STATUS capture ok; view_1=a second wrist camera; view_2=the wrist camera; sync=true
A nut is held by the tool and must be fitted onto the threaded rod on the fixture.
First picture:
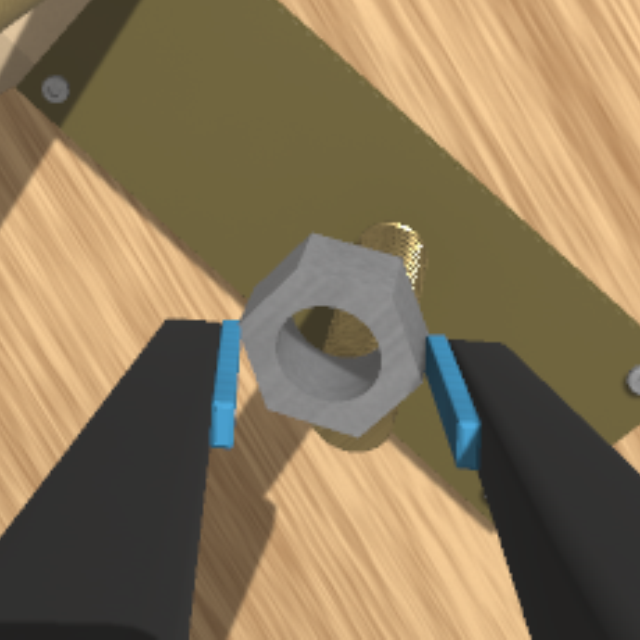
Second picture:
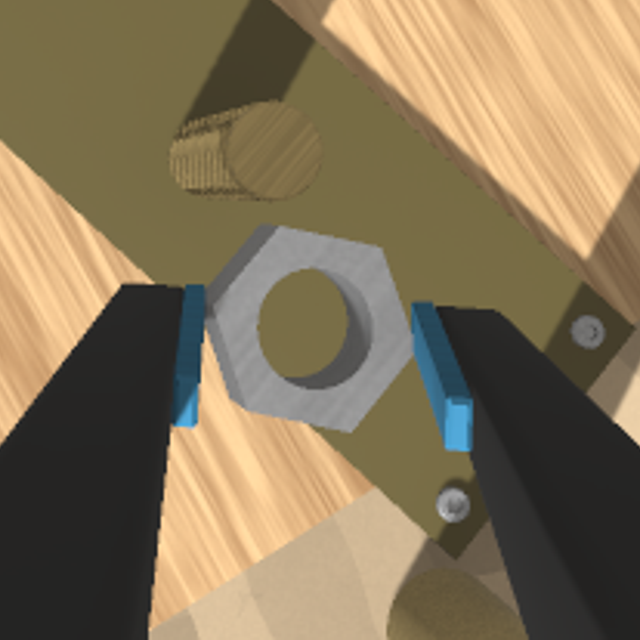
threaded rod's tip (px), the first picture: (349, 414)
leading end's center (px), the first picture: (341, 312)
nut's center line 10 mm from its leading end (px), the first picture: (328, 353)
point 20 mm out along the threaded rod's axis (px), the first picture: (325, 507)
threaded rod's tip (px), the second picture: (276, 150)
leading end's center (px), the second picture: (292, 319)
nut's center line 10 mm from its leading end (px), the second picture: (314, 328)
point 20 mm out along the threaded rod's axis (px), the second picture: (316, 146)
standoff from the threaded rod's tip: 7.1 mm
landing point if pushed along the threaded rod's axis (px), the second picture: (279, 314)
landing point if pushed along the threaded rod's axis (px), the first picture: (349, 285)

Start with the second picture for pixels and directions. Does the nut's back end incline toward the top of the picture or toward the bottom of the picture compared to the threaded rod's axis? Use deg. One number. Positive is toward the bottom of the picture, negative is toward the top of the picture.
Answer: 0

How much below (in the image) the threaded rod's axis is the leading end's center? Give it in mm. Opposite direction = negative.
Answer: +18.8
